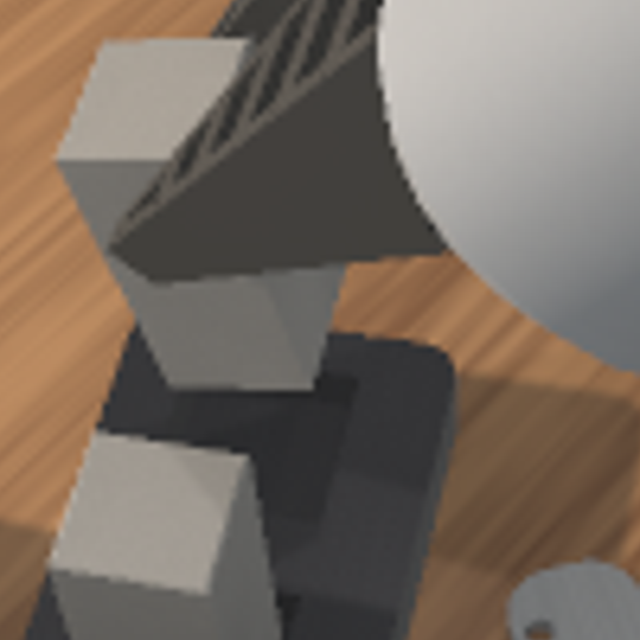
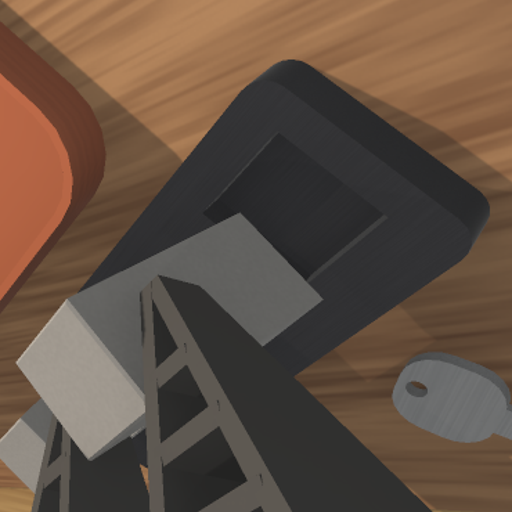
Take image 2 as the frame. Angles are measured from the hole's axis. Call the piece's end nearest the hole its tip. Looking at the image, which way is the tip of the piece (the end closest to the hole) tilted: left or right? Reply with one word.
right

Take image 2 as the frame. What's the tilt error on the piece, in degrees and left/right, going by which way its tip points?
11° right

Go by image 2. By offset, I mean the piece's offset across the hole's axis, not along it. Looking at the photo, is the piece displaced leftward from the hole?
No

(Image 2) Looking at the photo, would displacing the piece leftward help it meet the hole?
Yes
